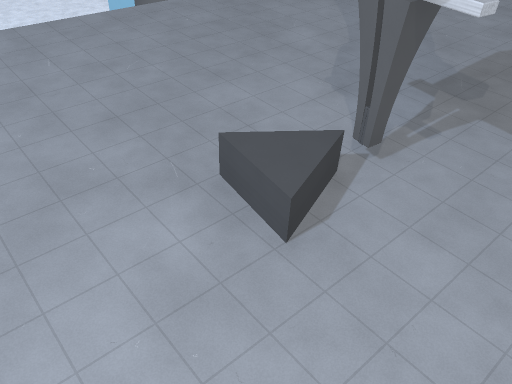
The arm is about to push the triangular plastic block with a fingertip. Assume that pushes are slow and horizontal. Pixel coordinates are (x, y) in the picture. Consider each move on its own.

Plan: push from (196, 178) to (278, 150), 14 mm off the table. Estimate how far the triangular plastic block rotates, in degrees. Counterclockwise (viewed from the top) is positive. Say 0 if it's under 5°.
-48

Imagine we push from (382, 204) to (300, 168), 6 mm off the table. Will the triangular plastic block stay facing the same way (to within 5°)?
No

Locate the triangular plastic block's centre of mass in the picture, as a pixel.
(283, 172)

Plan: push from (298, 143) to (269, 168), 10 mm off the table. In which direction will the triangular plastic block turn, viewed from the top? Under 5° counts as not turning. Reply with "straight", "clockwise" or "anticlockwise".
anticlockwise

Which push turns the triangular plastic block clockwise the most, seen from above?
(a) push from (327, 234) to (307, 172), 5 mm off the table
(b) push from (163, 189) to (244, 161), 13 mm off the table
(b)

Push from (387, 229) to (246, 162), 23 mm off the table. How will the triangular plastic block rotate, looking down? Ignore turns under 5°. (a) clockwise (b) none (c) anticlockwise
a

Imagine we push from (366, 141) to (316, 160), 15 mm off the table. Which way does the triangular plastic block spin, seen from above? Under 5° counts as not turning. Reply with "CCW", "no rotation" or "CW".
no rotation

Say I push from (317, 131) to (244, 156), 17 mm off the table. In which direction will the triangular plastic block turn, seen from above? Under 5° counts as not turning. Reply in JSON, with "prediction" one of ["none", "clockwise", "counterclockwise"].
{"prediction": "counterclockwise"}

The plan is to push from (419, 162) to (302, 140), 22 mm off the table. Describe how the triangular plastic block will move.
It slides, and turns counterclockwise by about 35° (seen from above).

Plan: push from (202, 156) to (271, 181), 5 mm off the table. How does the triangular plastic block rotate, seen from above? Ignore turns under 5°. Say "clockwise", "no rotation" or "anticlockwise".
anticlockwise
